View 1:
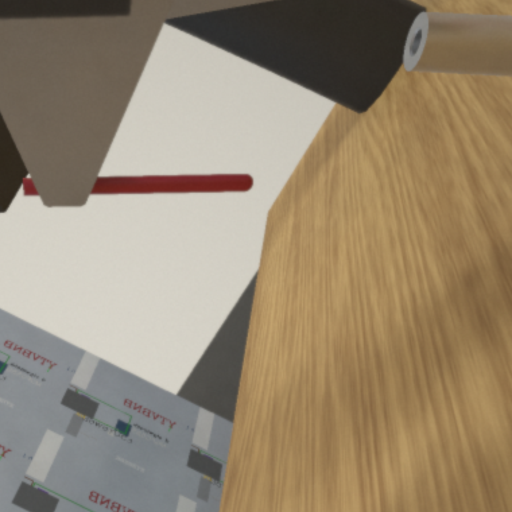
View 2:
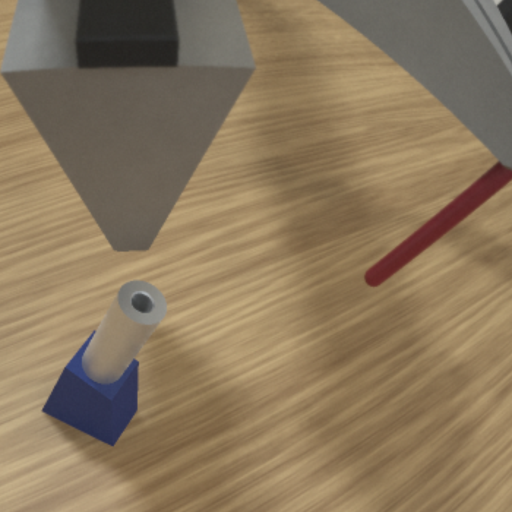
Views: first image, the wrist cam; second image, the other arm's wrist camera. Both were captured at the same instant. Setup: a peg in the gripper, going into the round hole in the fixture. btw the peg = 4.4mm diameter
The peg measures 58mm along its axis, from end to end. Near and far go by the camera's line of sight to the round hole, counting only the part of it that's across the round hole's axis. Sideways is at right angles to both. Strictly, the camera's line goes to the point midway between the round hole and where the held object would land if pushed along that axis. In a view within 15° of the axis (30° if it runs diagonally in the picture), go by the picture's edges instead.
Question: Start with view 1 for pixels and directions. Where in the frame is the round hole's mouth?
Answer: x=415, y=41
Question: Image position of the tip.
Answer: x=253, y=182
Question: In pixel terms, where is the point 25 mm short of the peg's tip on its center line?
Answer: x=153, y=184
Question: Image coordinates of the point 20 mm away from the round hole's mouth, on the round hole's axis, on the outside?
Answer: x=335, y=38
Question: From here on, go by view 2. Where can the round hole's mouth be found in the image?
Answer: x=142, y=301
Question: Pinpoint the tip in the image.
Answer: x=367, y=282
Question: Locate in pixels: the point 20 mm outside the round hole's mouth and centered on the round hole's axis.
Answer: x=172, y=255
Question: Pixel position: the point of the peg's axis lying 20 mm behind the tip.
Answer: x=431, y=231
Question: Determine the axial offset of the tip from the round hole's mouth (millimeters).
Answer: 38.8
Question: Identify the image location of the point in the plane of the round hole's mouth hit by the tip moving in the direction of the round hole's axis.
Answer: x=278, y=360
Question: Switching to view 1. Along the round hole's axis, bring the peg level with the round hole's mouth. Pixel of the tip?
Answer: x=412, y=192
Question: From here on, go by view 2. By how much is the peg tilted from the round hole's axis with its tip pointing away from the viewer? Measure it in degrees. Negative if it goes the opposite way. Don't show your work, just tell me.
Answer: -4
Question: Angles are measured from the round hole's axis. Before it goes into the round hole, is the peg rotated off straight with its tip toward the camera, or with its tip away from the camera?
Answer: It's rotated with its tip toward the camera.
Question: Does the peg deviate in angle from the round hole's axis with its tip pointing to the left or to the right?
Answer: left
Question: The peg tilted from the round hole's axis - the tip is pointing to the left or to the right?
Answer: left
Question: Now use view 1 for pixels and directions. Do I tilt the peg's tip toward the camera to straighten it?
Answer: Yes.
